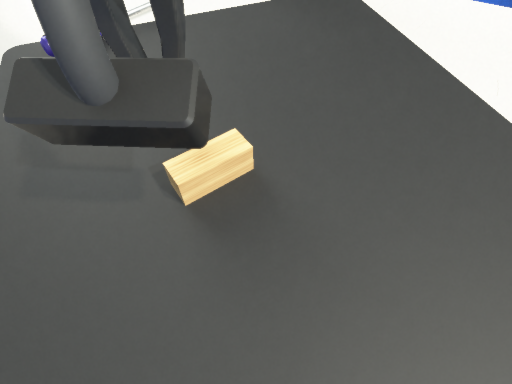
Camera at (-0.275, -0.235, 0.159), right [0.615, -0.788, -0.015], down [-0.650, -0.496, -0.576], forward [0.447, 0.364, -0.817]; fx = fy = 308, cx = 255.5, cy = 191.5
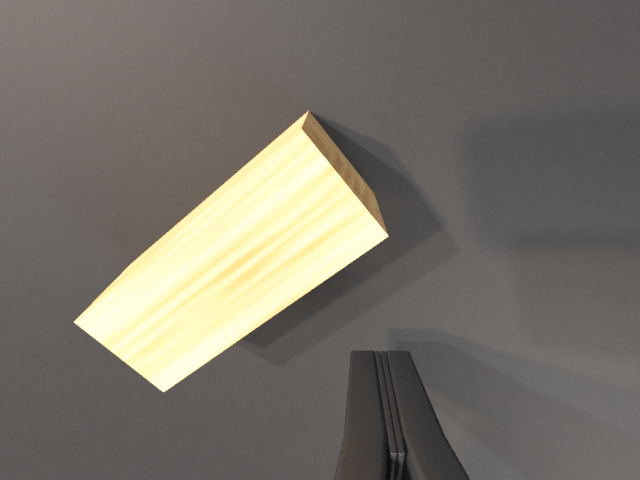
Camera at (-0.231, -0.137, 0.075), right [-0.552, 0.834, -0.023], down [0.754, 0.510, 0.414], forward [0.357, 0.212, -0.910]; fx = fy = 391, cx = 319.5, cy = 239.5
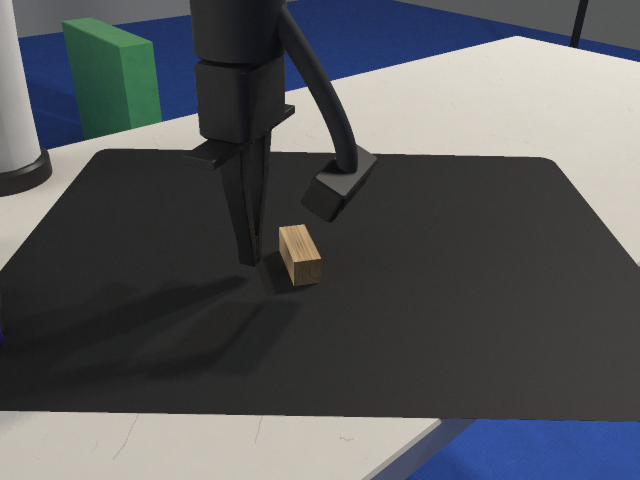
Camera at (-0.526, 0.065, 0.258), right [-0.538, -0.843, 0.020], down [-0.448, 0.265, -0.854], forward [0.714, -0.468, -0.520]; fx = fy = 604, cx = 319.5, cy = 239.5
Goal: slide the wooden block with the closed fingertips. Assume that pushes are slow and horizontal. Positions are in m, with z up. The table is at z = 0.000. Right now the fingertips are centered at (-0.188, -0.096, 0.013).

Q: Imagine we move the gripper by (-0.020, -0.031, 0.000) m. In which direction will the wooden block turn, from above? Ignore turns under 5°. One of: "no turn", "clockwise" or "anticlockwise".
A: anticlockwise

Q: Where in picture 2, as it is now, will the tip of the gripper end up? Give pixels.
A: (303, 219)

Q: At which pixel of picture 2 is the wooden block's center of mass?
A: (235, 252)

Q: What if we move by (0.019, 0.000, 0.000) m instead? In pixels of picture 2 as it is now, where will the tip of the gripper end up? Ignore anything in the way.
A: (327, 428)
